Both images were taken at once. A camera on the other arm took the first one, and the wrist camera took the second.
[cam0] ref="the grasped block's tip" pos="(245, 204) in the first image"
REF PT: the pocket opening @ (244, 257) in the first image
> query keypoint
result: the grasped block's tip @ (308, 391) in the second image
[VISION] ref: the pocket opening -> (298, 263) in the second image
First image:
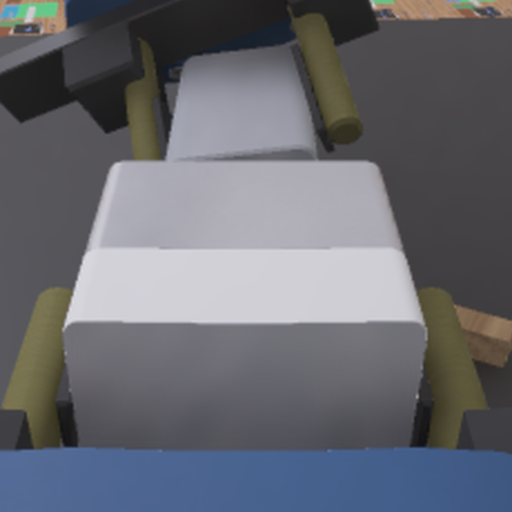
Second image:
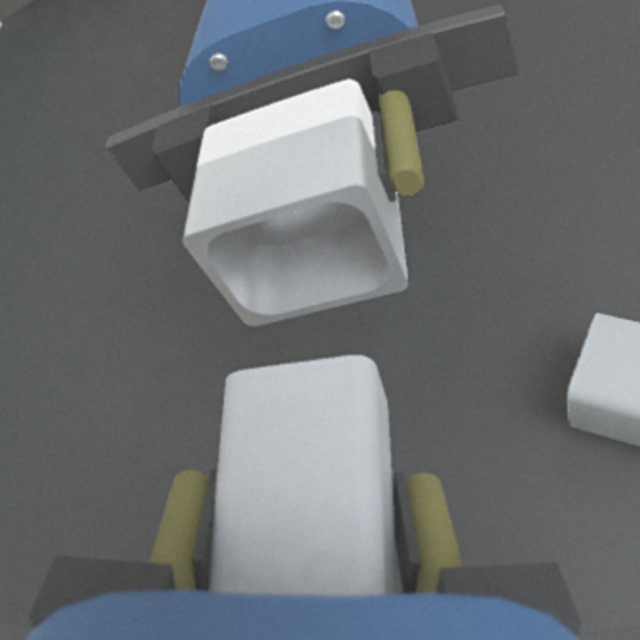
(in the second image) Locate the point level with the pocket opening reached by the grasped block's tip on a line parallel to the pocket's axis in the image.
(310, 282)
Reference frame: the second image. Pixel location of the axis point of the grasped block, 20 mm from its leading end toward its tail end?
(307, 486)
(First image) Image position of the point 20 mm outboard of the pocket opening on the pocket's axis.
(244, 194)
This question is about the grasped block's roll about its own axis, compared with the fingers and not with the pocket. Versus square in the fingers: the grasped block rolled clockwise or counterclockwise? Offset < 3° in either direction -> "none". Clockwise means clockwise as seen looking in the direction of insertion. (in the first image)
Counterclockwise
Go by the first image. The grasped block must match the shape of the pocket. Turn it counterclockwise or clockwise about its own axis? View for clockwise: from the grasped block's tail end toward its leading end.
Counterclockwise
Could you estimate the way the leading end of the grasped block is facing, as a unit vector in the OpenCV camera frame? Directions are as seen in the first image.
[0.00, 0.40, -0.92]
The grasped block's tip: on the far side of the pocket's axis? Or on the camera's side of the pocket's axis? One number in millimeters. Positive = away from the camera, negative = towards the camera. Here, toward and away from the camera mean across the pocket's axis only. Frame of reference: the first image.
7
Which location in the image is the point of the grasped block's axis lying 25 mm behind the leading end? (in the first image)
(245, 145)
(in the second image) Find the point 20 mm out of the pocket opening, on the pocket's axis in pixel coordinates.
(296, 339)
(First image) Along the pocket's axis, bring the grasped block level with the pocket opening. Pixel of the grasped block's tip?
(245, 292)
